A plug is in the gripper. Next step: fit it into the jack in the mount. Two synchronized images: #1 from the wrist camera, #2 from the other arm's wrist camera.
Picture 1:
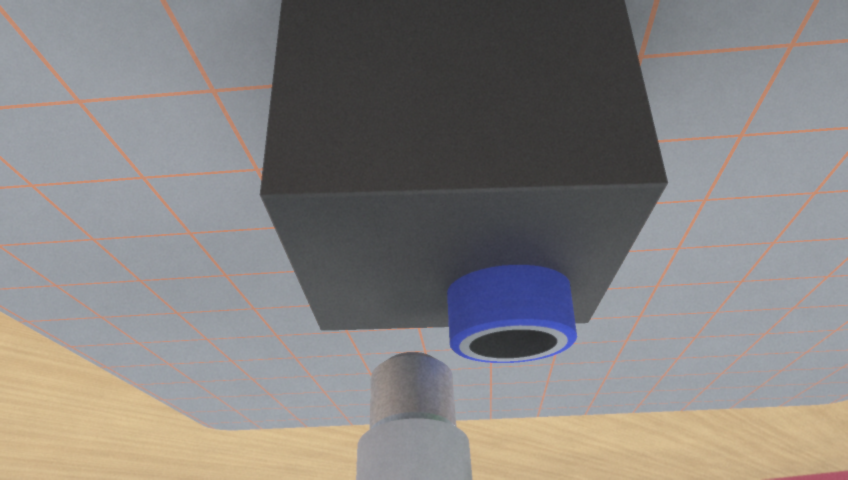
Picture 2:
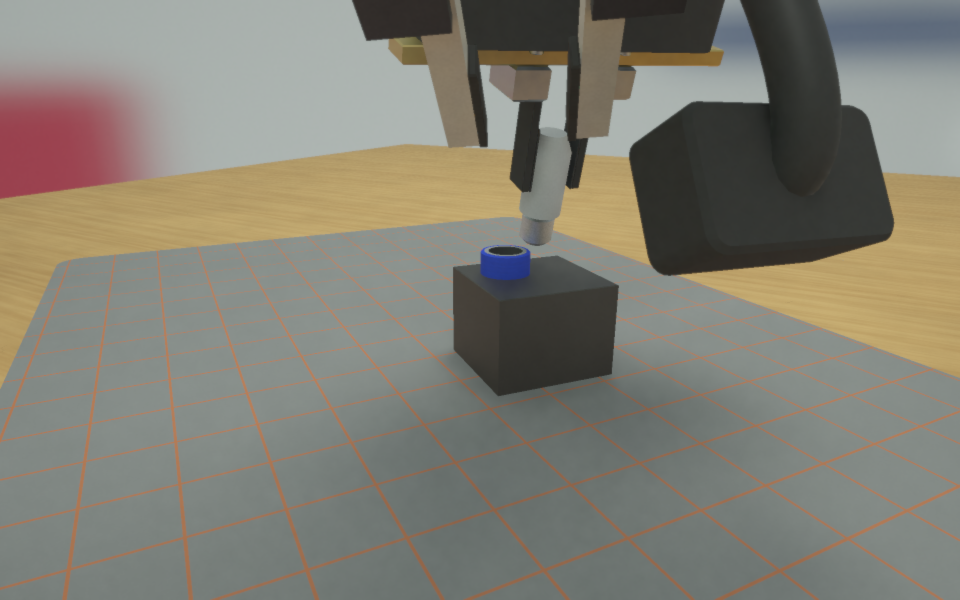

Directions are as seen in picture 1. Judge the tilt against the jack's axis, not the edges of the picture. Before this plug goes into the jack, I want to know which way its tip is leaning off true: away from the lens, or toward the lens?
Away from the lens
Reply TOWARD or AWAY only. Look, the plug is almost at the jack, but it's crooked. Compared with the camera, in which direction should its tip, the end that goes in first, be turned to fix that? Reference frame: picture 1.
TOWARD
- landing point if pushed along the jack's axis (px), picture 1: (411, 359)
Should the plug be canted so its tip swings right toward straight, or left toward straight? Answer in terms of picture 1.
Right
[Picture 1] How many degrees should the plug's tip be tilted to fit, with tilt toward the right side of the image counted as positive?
2°
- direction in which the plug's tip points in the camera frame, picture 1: [-0.04, -0.72, 0.70]
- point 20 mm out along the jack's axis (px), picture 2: (506, 201)
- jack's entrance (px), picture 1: (513, 344)
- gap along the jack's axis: 1.5 mm
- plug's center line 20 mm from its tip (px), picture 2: (541, 197)
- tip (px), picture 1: (411, 368)
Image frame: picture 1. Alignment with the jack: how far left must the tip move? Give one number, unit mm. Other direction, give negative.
-16.7
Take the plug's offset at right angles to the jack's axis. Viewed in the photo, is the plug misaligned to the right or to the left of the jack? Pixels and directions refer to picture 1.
Left
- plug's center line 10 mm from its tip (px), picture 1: (412, 422)
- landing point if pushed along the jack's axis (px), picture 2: (534, 243)
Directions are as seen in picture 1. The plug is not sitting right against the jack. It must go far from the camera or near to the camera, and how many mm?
Near to the camera, by 5.5 mm.
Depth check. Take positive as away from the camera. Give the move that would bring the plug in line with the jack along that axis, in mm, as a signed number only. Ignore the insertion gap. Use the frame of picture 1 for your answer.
-5.5
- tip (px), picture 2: (534, 240)
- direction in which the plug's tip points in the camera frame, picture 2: [-0.10, 0.82, 0.56]
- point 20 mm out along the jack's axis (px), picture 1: (525, 476)
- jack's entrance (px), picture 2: (505, 250)
